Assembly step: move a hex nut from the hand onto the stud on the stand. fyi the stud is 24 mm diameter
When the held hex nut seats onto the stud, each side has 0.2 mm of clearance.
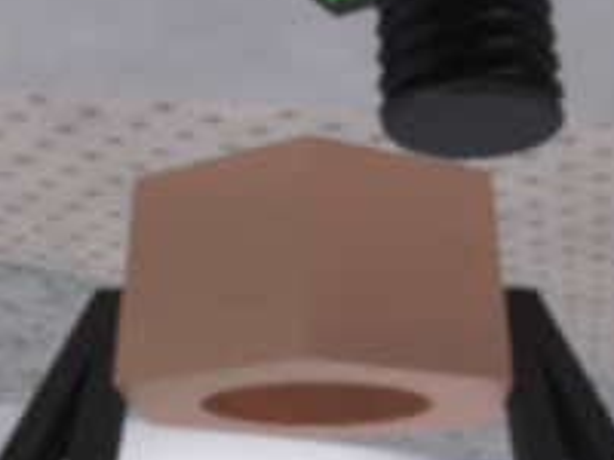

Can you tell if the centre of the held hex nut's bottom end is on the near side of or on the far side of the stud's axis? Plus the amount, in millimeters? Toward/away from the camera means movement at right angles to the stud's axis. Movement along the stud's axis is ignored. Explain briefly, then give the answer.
Leading end at (316, 207), stud at (472, 129)
Gap along the axis ≈ 11.5 mm
Pushed straight on, it lands at (317, 110)
Its miss has a component of 21.4 px to the near side
Scale that way ≈ 3.14 px/mm
Offset = 21.4 / 3.14 = 6.8 mm
Final answer: 6.8 mm to the near side
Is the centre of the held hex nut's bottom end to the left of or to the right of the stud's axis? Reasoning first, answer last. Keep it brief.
Leading end at (316, 207), stud at (472, 129)
Gap along the axis ≈ 11.5 mm
Pushed straight on, it lands at (317, 110)
Its miss has a component of 154.5 px left
Scale that way ≈ 8.12 px/mm
Offset = 154.5 / 8.12 = 19.0 mm
Final answer: left
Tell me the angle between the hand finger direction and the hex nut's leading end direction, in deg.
31
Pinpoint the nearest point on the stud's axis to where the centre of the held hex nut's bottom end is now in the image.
(480, 223)
